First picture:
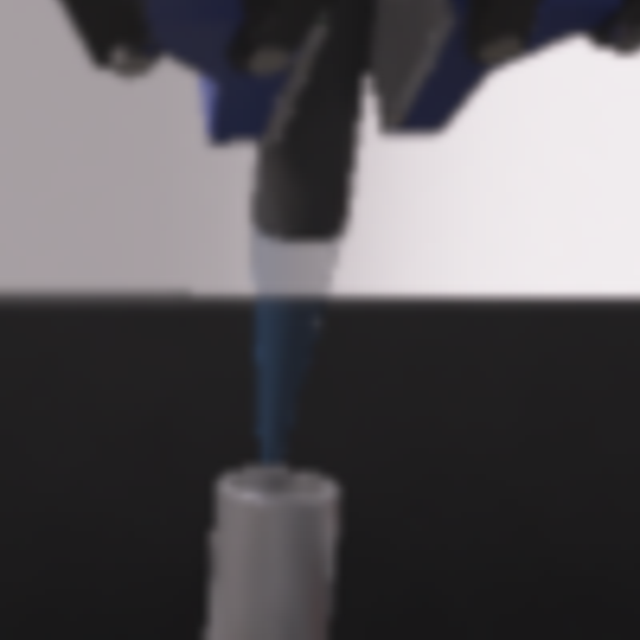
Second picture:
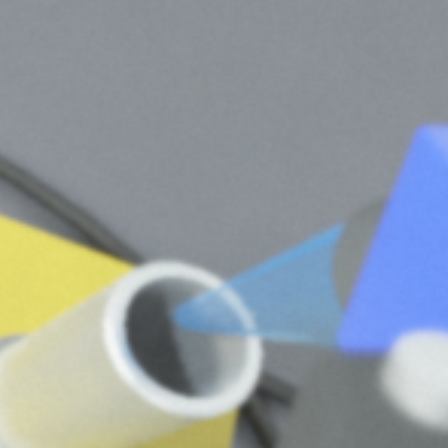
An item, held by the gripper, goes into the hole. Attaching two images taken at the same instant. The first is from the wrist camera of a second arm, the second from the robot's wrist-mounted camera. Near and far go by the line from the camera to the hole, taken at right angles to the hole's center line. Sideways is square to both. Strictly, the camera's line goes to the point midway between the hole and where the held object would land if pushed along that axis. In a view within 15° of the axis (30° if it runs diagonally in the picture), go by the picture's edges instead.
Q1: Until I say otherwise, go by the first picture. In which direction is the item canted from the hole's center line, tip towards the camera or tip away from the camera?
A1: Away

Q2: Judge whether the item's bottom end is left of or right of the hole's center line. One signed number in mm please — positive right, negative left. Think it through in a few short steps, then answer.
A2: Tip at [270, 463], hole at [278, 484]
Gap along the axis ≈ 2.5 mm
Pushed straight in, it lands at [269, 482]
Its miss has a component of 9.8 px left
Scale that way ≈ 7.78 px/mm
Offset = 9.8 / 7.78 = 1.3 mm
=> -1.3

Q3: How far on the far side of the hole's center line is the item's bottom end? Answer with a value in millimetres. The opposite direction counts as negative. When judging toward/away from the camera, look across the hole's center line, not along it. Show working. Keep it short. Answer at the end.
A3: The first picture: tip at [270, 463], hole at [278, 484]
The second picture: tip at [186, 317], hole at [185, 336]
Let g be the gap along the axis, d the offset away from the first picture's camera, and s the offset to the right in the first picture
s ≈ -1.3 mm
In the first picture it looks 2.6 mm out along the axis: 0.97 g + 0.25 d = 2.6
In the second picture it looks -1.5 mm across the axis (down is positive): -0.76 d + 0.65 s = -1.5
Solving: g = 2.5 mm, d = 0.9 mm
=> +0.9

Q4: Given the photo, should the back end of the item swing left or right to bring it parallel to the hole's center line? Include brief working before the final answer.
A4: Tip at [270, 463]
50 mm back along its center line: [315, 79]
If it were straight, that would be at [300, 65]
The difference has a component of 16.4 px right
At about 8.32 px/mm, that's 16.4 / 8.32 = 2.0 mm
Its back end leans asin(2.0 / 50) = 2° that way, so its tip points left
=> Left

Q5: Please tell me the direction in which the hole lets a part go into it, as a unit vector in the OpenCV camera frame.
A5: [-0.04, 0.94, 0.34]

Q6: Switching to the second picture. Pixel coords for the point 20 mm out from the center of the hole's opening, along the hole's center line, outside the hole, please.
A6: [305, 277]

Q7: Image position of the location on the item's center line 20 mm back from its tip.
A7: [313, 295]

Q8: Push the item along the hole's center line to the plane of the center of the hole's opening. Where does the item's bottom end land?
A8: [173, 323]

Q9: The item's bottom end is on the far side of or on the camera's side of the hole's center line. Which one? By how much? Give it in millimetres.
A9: Camera's side, 0.3 mm
